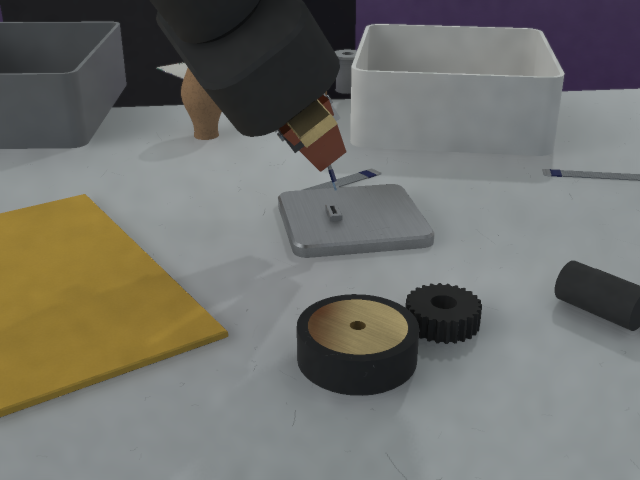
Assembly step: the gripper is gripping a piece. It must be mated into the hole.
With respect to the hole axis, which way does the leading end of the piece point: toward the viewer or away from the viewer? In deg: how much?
toward, 22°

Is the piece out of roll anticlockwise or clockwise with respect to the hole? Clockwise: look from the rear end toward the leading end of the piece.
clockwise

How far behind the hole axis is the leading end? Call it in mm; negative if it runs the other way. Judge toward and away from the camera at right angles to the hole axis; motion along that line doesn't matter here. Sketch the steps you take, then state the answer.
Leading end at (337, 189), hole at (333, 209)
Gap along the axis ≈ 16.2 mm
Pushed straight in, it lands at (336, 220)
Its miss has a component of 11.1 px toward the viewer
Scale that way ≈ 0.86 px/mm
Offset = 11.1 / 0.86 = 12.9 mm
Final answer: -12.9

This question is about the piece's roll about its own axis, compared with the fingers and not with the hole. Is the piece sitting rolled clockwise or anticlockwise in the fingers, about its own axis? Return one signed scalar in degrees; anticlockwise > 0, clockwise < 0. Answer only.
-27

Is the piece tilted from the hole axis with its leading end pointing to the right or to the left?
right

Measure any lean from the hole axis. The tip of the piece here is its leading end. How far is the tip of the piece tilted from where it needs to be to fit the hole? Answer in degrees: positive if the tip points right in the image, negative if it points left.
+19°

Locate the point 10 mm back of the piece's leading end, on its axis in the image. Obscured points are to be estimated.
(330, 169)

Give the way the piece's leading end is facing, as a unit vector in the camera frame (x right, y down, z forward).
[0.32, 0.95, 0.07]

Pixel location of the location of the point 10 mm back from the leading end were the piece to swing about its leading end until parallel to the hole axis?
(337, 170)
